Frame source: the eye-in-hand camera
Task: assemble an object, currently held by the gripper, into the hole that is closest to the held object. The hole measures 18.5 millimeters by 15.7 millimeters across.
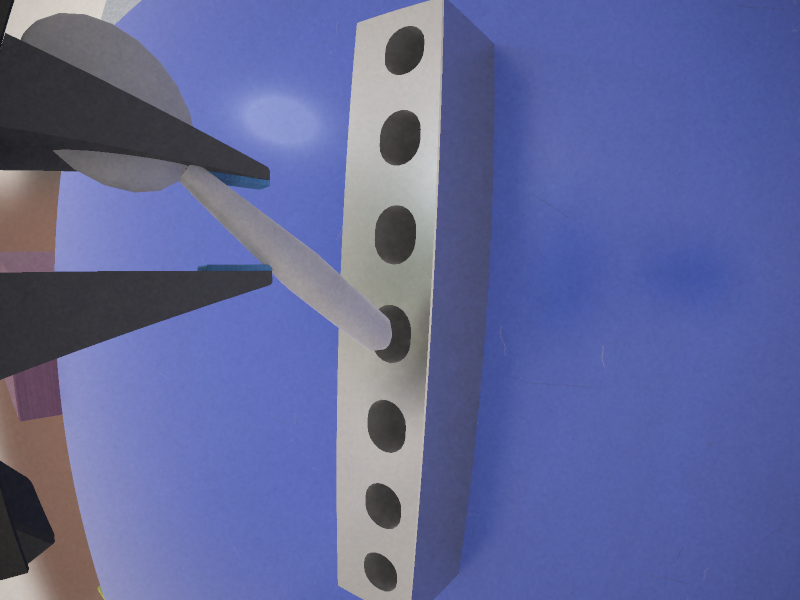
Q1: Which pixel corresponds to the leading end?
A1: [384, 339]

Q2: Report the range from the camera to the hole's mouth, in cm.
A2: 14.3 cm

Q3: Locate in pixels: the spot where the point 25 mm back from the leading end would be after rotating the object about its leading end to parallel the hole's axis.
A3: [322, 351]

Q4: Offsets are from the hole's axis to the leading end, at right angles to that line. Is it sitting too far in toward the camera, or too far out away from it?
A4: Too far in toward the camera

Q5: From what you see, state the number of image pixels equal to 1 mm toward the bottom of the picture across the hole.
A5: 3.2

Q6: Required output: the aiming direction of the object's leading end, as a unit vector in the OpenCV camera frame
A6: [0.49, 0.49, 0.72]

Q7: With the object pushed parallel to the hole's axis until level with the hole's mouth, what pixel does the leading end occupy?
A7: [406, 334]

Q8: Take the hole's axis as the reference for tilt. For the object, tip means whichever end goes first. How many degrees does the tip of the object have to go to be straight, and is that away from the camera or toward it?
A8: 8°, toward the camera

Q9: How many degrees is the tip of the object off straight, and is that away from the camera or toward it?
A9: 8°, away from the camera

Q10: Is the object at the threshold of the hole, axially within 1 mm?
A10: No

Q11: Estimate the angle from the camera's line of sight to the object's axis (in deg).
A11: 42°

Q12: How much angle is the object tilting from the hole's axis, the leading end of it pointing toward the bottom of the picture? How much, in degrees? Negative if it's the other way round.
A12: 31

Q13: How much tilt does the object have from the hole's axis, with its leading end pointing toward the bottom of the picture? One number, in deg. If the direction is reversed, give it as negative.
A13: 31

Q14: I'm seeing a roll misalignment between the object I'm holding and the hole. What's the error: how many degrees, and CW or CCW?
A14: 7° CCW

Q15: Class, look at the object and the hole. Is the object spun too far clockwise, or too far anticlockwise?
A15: anticlockwise

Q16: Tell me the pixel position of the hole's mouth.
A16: [390, 334]
